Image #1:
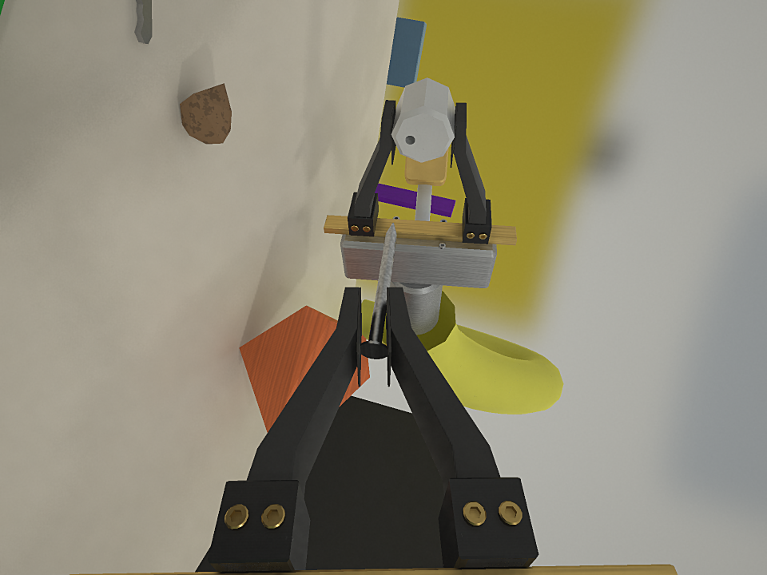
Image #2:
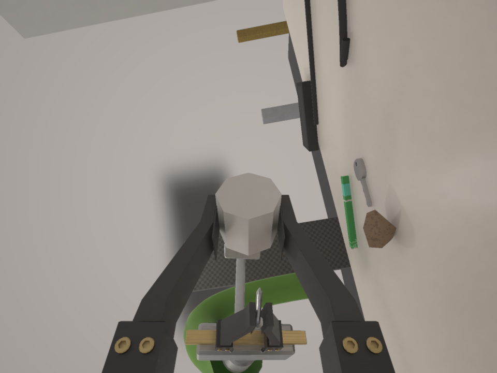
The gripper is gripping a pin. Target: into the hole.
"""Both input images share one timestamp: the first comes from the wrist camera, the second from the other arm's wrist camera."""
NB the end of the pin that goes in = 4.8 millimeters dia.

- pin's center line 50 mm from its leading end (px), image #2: (258, 315)
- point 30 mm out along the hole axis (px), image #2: (258, 263)
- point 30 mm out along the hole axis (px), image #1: (405, 174)

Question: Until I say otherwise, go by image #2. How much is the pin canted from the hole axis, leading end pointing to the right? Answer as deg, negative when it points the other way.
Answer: 0
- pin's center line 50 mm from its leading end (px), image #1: (378, 317)
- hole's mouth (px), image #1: (410, 140)

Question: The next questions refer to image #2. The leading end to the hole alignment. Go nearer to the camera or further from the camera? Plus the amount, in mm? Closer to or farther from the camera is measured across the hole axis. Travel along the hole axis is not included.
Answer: nearer, 3.0 mm

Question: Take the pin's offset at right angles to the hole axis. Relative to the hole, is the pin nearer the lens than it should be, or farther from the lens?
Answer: Farther
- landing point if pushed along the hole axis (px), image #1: (406, 135)
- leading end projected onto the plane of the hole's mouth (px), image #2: (262, 231)
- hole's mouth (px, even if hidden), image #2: (259, 235)

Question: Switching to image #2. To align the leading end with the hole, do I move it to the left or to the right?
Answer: left

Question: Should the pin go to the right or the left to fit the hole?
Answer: It should go to the left.
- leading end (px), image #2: (259, 287)
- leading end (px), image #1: (393, 223)
